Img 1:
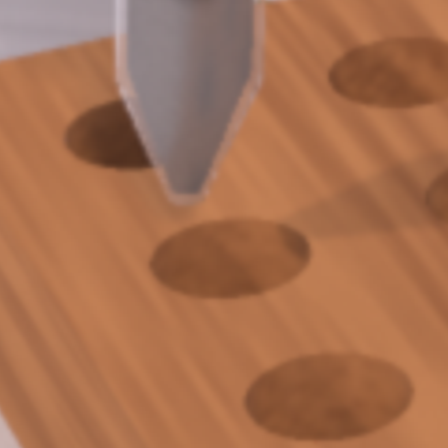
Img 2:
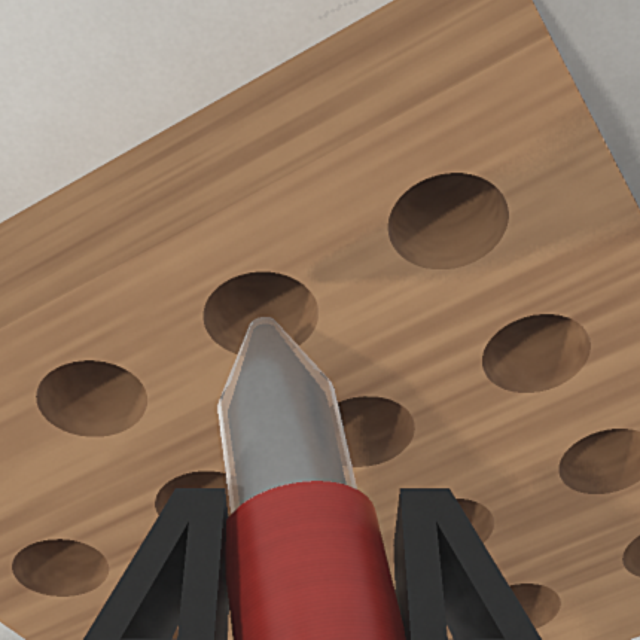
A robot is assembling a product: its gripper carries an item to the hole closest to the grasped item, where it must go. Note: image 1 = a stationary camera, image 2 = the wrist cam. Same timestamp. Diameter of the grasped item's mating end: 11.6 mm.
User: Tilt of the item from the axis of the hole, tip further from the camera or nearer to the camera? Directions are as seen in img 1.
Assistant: Nearer
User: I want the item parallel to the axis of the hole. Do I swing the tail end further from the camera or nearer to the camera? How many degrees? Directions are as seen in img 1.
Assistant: Nearer, 4.2°
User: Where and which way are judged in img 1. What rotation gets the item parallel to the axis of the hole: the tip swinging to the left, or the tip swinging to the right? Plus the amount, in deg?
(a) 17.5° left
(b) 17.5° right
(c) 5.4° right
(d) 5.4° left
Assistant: c
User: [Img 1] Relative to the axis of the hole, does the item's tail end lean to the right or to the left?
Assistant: Right
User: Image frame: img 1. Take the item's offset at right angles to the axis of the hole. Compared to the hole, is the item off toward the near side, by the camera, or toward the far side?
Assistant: Toward the far side, 1.0 mm.
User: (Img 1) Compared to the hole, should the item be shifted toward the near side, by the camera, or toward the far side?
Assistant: Toward the near side, 1.0 mm.
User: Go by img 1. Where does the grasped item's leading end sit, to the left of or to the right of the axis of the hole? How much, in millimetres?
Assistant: Left, 3.1 mm
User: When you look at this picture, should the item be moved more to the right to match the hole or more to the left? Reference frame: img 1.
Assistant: right
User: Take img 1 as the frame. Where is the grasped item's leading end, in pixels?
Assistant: (186, 197)
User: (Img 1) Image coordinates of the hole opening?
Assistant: (230, 257)
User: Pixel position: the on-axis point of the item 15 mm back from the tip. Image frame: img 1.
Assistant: (190, 22)
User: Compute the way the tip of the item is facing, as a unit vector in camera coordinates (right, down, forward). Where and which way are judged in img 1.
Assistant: [-0.05, 0.95, 0.30]
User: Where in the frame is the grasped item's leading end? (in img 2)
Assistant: (263, 326)
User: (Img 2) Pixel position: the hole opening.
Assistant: (261, 315)
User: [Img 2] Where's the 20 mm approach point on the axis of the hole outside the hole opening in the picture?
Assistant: (267, 454)
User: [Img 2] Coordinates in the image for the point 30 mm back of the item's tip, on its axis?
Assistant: (308, 580)
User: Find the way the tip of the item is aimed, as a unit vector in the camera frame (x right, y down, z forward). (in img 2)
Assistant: [-0.16, -0.67, 0.73]
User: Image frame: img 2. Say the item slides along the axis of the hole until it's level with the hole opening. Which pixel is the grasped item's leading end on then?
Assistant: (261, 293)
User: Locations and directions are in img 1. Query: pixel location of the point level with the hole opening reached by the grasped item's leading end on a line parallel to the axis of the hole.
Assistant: (190, 255)
